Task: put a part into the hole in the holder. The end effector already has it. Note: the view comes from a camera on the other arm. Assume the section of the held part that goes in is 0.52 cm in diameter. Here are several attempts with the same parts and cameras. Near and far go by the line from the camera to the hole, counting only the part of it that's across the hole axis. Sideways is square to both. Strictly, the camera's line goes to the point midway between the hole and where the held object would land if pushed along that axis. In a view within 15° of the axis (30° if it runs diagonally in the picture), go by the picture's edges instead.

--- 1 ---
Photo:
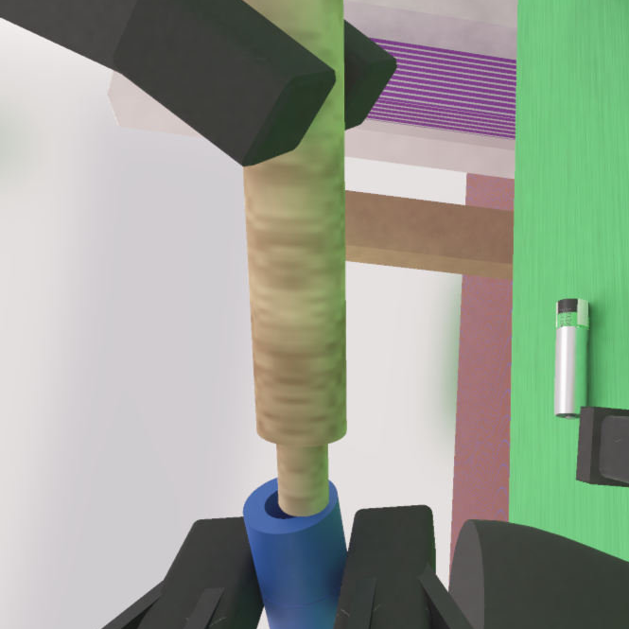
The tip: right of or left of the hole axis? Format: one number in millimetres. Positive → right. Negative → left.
+1.4
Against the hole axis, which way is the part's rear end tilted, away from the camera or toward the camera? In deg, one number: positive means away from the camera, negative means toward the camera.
+2
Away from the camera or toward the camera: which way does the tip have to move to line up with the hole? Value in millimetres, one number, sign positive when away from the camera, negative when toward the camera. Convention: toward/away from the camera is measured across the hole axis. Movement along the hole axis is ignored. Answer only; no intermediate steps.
+1.3
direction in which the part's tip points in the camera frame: [-0.04, 0.94, 0.35]

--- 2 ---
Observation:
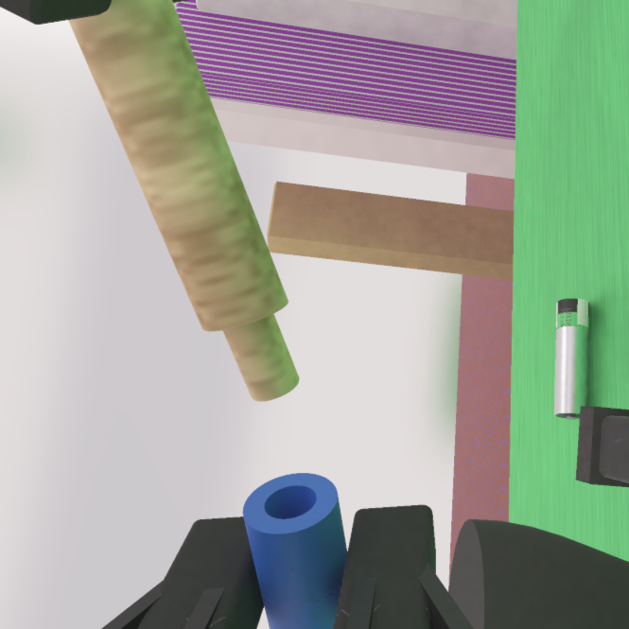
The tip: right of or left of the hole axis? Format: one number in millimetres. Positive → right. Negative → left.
+0.8
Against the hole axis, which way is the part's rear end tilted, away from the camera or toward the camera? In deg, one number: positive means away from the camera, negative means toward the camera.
+7
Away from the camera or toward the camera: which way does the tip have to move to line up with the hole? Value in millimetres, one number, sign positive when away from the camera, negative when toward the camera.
-2.6
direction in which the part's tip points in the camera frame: [0.28, 0.90, 0.35]

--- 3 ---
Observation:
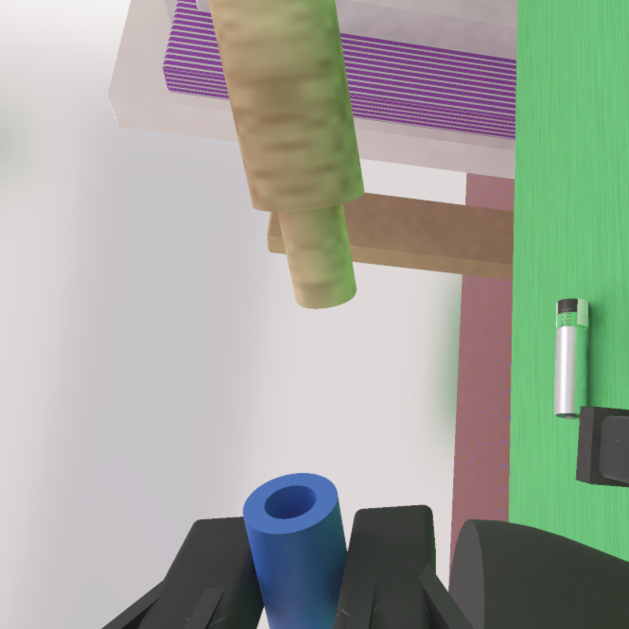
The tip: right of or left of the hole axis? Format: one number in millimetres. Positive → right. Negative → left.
+6.6
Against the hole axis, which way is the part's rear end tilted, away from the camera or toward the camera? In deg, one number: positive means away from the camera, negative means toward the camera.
+1
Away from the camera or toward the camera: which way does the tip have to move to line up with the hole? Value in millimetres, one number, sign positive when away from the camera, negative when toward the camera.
+8.9
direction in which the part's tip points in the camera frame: [0.11, 0.91, 0.40]

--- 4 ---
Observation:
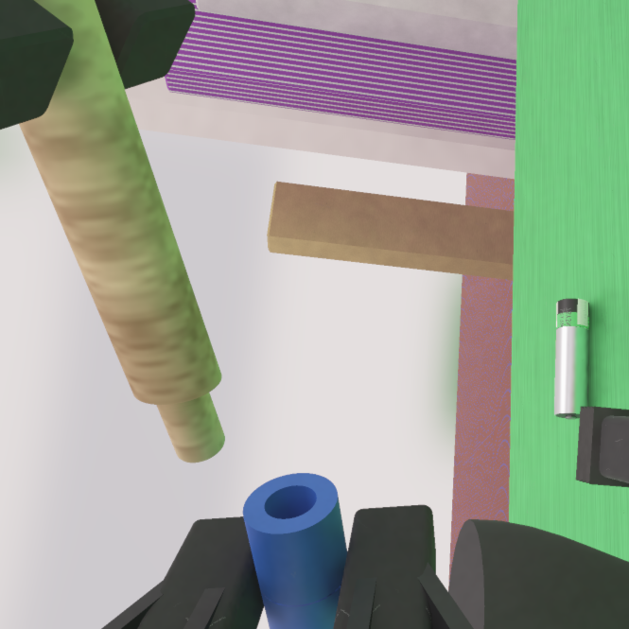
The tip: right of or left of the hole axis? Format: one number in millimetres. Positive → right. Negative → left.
-7.7
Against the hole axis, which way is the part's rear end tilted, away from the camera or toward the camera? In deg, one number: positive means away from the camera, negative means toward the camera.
-7
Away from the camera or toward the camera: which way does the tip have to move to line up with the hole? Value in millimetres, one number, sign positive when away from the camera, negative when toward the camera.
-5.7
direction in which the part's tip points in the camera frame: [0.11, 0.83, 0.54]

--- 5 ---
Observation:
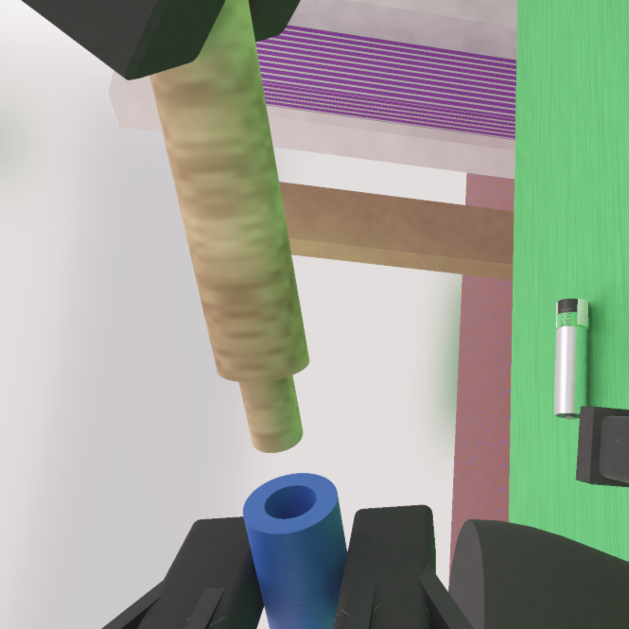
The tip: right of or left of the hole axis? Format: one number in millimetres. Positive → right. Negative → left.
0.0
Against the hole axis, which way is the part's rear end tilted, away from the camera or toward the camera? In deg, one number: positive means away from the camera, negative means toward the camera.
0
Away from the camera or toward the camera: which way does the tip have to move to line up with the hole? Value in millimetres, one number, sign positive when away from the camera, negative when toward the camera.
0.0
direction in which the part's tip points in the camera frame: [0.08, 0.91, 0.42]

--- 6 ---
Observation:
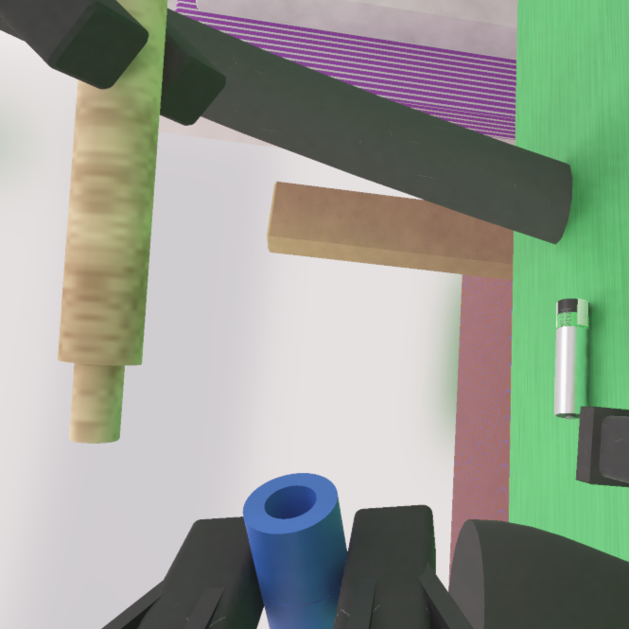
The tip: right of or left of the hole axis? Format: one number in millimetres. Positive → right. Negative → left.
-17.9
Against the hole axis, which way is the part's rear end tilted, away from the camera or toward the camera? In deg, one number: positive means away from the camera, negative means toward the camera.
+21
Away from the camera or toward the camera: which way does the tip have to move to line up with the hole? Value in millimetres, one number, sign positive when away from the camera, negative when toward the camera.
-14.6
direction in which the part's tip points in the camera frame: [-0.07, 1.00, -0.01]

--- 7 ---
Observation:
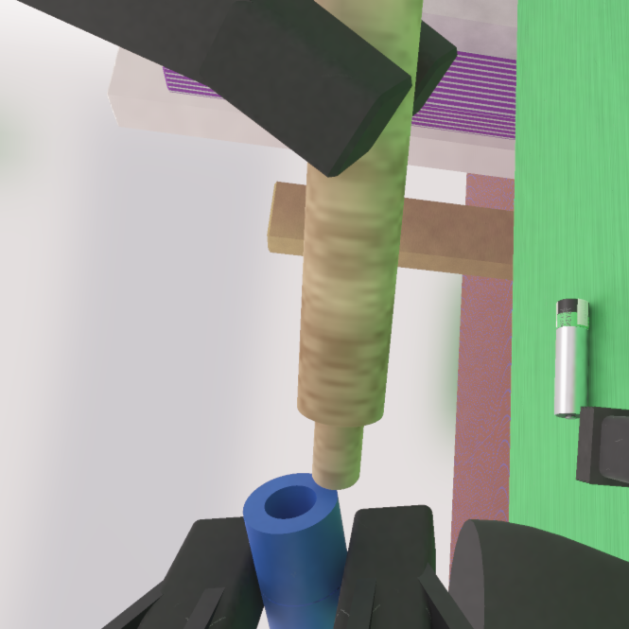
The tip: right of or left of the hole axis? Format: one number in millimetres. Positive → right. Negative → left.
+5.2
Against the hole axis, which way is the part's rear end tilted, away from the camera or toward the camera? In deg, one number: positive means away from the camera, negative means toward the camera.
-3
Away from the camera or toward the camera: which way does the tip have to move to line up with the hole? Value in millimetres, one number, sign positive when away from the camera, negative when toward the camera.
-2.0
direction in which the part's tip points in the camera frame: [-0.11, 0.90, 0.42]
